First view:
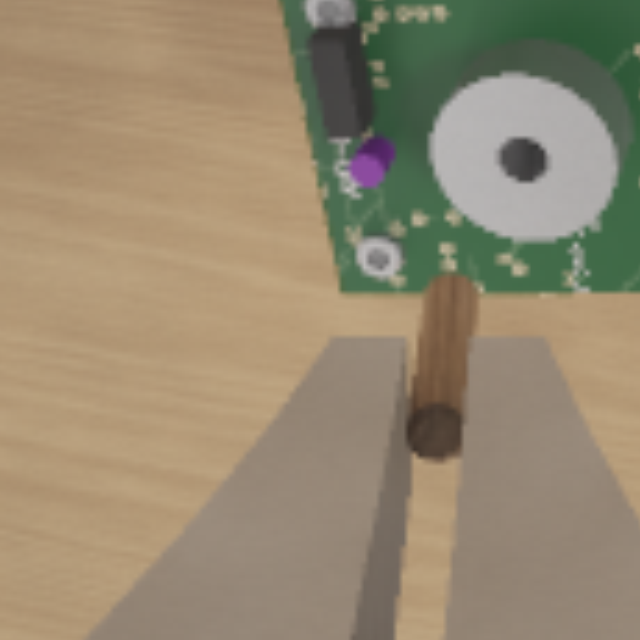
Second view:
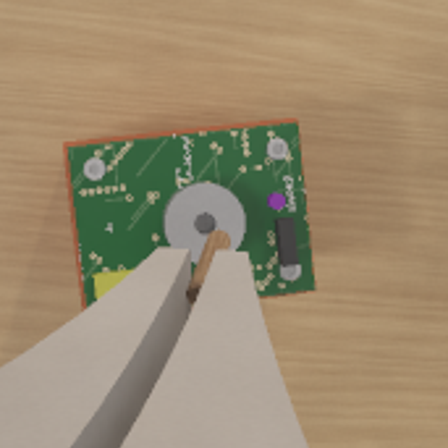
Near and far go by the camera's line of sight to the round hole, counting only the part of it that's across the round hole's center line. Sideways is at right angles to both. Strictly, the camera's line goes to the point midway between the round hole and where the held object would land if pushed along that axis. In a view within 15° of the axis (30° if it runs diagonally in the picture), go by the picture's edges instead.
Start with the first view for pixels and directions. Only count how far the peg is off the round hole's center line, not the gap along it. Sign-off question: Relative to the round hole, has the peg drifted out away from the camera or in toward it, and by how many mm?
In toward the camera, 1 mm
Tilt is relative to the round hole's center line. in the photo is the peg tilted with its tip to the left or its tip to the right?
left
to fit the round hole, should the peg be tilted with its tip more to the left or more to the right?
right
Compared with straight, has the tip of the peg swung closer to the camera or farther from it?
farther
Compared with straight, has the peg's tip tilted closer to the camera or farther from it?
Farther from the camera.
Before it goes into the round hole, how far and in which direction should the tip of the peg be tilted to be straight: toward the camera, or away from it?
17° toward the camera
